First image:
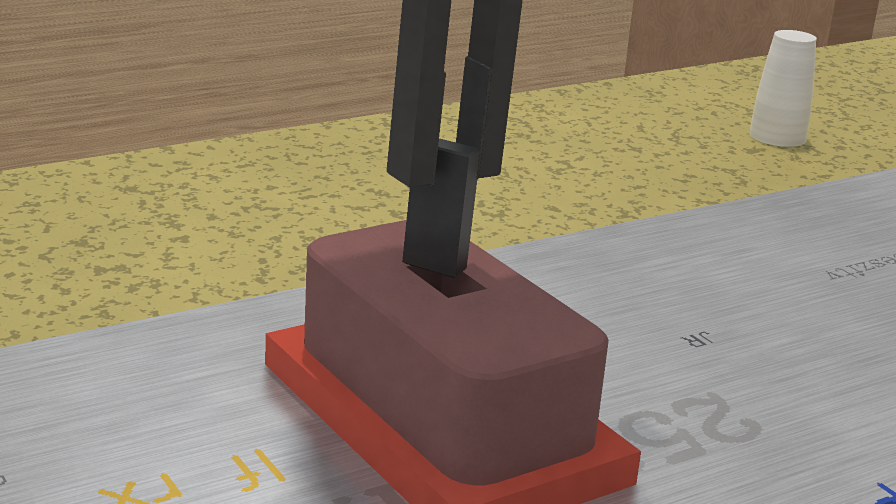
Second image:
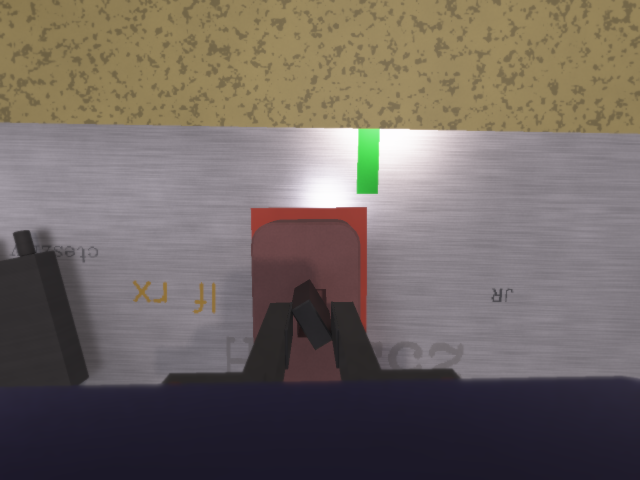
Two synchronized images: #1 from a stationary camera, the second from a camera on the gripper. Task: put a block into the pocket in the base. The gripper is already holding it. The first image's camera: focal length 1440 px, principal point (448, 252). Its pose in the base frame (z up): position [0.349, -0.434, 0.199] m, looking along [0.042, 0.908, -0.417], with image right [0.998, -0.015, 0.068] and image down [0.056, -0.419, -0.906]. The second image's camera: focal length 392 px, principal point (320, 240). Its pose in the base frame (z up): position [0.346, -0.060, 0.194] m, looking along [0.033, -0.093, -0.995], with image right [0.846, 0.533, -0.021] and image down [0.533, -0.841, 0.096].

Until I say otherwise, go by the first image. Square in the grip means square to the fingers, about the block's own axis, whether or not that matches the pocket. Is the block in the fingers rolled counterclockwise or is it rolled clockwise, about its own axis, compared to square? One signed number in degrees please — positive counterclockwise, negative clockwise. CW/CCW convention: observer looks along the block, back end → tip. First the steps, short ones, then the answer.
Across its tip, its midline runs from (409, 259) to (458, 274)
Square in the fingers, that would run from (419, 256) to (449, 277)
So it's rolled about 31° counterclockwise
Answer: 31

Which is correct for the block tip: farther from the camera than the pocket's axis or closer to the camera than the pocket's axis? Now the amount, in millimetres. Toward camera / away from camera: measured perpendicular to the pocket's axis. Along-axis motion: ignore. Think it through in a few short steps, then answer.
The first image: tip at (434, 266), pocket at (445, 277)
The second image: tip at (312, 299), pocket at (311, 313)
Let g be the gap along the axis, d the offset away from the first image's camera, and s the offset to the right in the first image
s ≈ -3.2 mm
In the first image it looks 2.5 mm out along the axis: 0.9 g + 0.43 d = 2.5
In the second image it looks -5.5 mm out along the axis: 0.28 g - 0.86 d + 0.42 s = -5.5
Solving: g = 0.4 mm, d = 5.0 mm
Answer: farther, 5.0 mm

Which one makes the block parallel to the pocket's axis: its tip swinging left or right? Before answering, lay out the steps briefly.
Tip at (434, 266)
30 mm back along its center line: (446, 158)
If it were straight, that would be at (441, 159)
The difference has a component of 4.3 px right
At about 3.98 px/mm, that's 4.3 / 3.98 = 1.1 mm
Its back end leans asin(1.1 / 30) = 2° that way, so its tip points left
Answer: right

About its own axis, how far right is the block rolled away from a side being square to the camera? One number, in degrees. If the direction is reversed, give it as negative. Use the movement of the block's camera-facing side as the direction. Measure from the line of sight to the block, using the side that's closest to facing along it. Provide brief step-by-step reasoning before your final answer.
Across its tip, its midline runs from (409, 259) to (458, 274)
Square to the camera, that would run from (407, 263) to (461, 269)
So it's rolled about 24° left
Answer: -24

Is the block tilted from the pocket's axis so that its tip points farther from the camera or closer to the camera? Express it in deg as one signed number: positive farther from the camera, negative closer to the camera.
-1

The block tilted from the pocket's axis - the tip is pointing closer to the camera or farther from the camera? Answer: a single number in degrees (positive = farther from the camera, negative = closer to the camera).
-1

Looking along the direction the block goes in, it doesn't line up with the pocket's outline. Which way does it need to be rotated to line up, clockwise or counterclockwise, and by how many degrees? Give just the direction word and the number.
clockwise 31
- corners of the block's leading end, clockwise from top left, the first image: (404, 263), (415, 256), (463, 270), (453, 278)
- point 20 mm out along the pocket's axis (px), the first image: (451, 205)
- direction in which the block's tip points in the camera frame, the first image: [-0.10, 0.91, 0.39]
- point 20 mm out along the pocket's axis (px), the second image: (309, 329)
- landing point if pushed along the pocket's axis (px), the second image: (312, 299)
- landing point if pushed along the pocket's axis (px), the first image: (434, 268)
